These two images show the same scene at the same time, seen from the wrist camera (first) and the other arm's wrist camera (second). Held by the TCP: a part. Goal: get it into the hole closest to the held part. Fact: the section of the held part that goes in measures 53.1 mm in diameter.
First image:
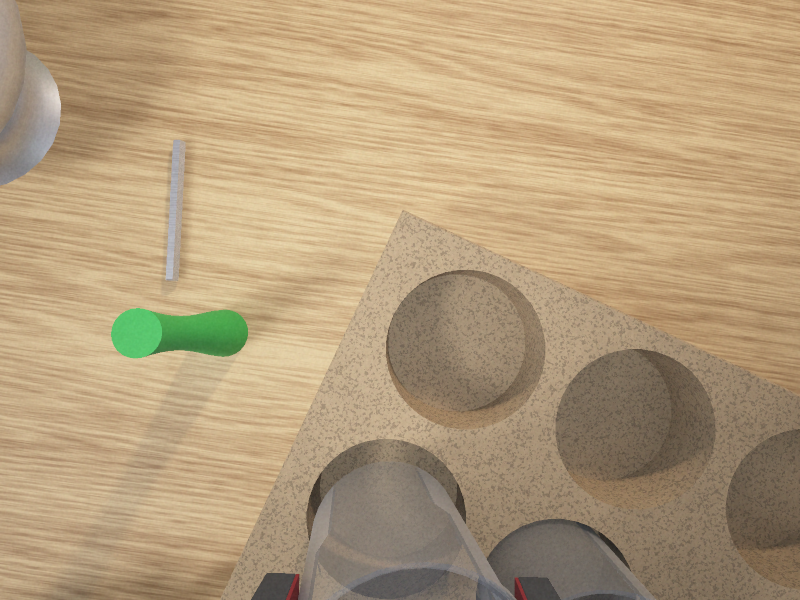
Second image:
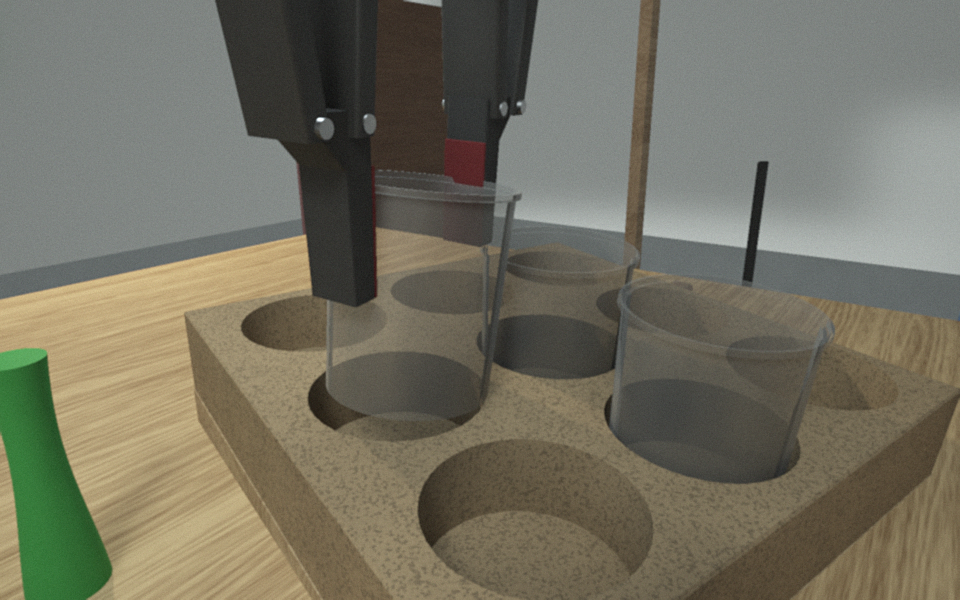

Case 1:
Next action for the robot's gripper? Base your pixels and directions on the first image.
Tilt the part's rear end 7.3° left, pivoting on its leading end. Move the part 0.4 cm to the near side. Then guide it straight in.
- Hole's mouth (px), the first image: [386, 518]
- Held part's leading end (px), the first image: [386, 534]
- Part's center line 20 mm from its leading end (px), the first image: [391, 568]
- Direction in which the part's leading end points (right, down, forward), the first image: [-0.12, 0.00, 0.99]
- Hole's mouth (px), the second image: [398, 390]
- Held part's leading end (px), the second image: [408, 384]
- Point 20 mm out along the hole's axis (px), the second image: [397, 336]
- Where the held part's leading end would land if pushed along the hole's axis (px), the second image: [408, 393]
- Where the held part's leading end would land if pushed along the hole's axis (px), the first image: [386, 529]
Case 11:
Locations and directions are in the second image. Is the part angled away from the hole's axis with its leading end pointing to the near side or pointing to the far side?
Near side
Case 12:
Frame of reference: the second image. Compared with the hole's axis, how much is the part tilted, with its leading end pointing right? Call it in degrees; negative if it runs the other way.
-4.4
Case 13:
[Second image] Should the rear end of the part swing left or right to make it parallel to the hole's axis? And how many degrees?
4.4° left
